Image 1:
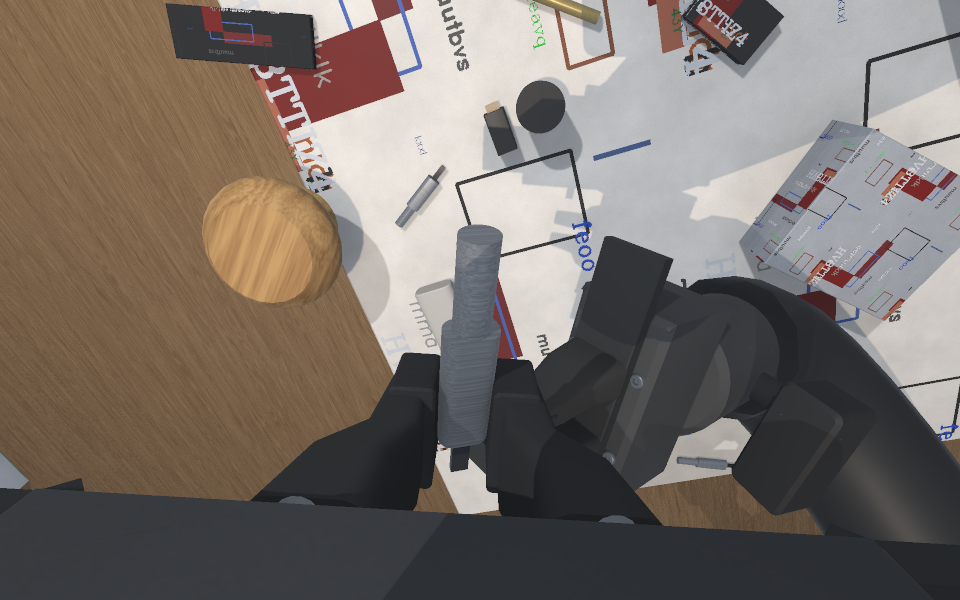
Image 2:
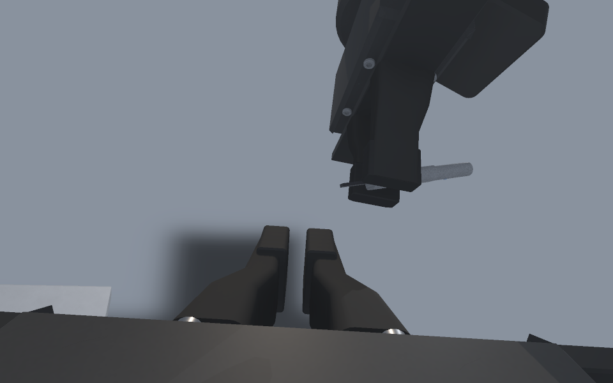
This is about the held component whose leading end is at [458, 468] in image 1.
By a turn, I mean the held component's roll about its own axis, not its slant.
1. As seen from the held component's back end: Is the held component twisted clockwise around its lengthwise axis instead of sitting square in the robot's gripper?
no
